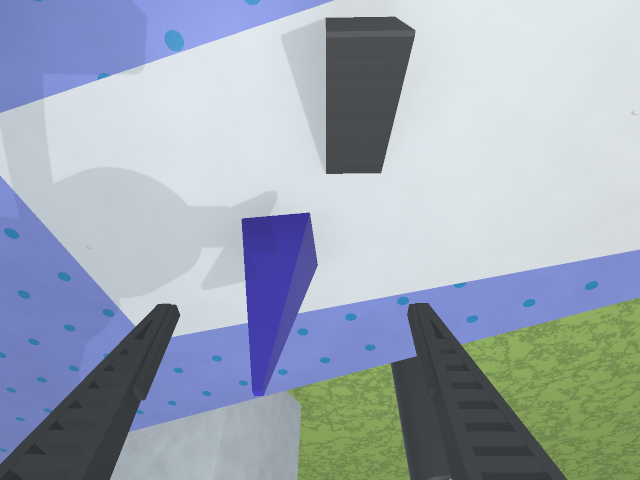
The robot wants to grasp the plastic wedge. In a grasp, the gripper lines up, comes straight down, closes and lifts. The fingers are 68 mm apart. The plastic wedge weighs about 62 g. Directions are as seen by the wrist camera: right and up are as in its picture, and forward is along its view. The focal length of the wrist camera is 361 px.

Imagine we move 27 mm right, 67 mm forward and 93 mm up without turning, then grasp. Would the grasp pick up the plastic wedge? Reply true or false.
true

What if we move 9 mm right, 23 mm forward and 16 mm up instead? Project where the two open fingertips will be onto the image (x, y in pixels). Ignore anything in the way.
(229, 251) and (418, 250)
